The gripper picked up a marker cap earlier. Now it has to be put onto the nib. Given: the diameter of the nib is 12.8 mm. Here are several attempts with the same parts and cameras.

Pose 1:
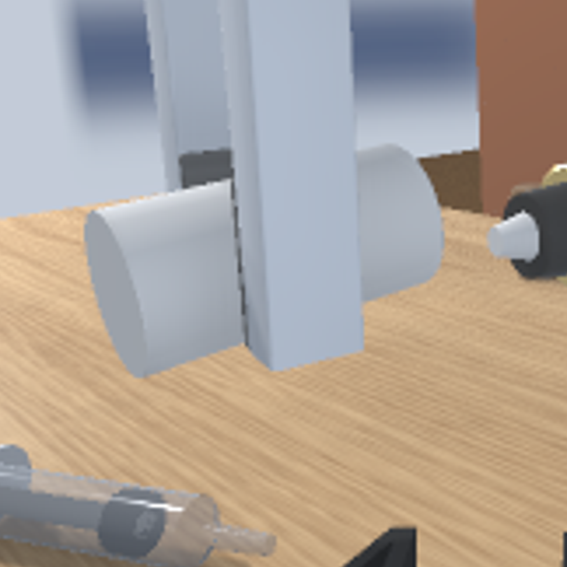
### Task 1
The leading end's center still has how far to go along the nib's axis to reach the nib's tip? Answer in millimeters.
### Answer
11 mm

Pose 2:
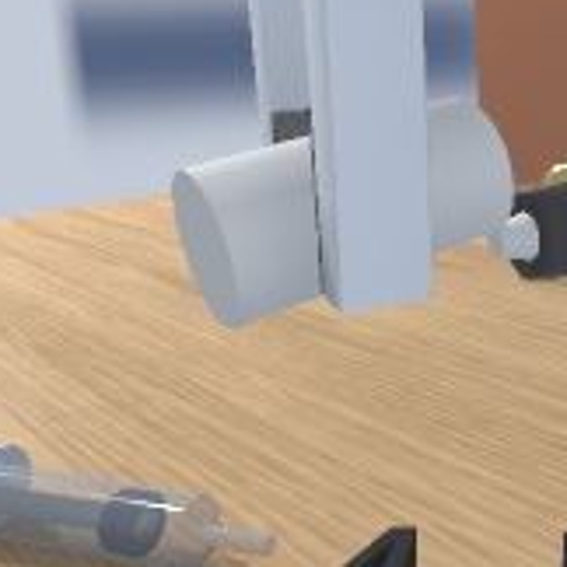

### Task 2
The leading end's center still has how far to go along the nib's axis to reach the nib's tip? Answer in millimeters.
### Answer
2 mm

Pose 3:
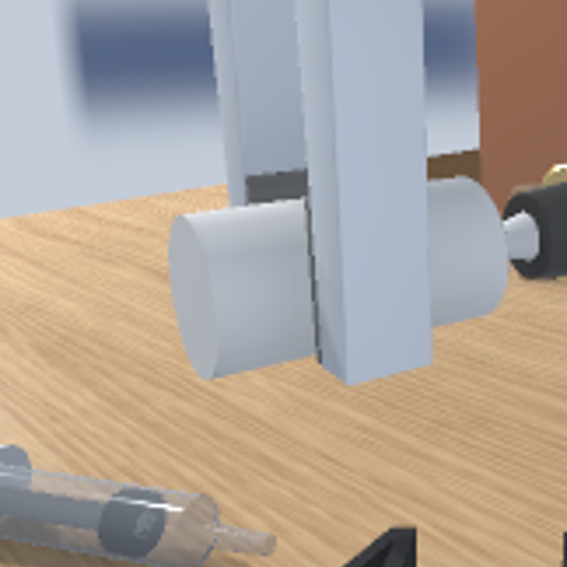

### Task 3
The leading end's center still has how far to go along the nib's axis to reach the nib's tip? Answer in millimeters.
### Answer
4 mm
